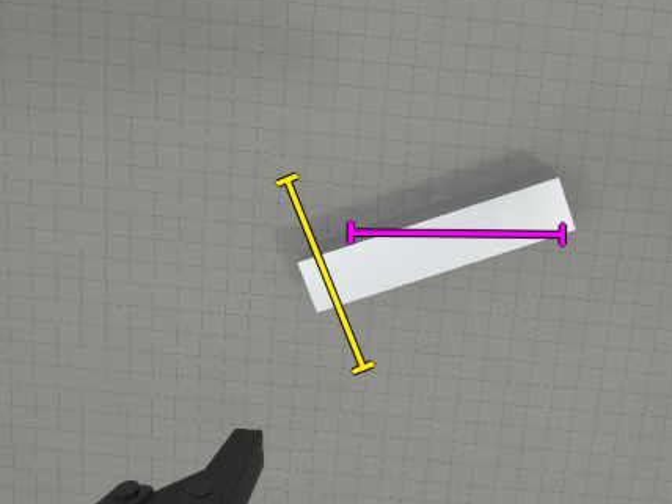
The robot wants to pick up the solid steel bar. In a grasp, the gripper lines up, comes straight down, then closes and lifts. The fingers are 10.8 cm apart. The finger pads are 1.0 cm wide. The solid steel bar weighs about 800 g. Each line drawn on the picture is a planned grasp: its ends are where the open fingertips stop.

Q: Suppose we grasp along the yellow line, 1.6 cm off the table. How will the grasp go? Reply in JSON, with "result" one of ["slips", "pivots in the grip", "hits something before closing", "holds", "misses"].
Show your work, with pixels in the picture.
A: Open fingertips: (287, 179) and (363, 367)
Way in: clear.
The fingers overlap it by 1.1 cm from their tips.
Width at the pads: 2.7 cm
Once gripped, the pads press on it head-on.
Weight: about 800 g
Center of mass: (436, 237), 6.0 cm horizontally from the middle of where it's gripped
That's more twist than the pads can resist.
Answer: {"result": "pivots in the grip"}
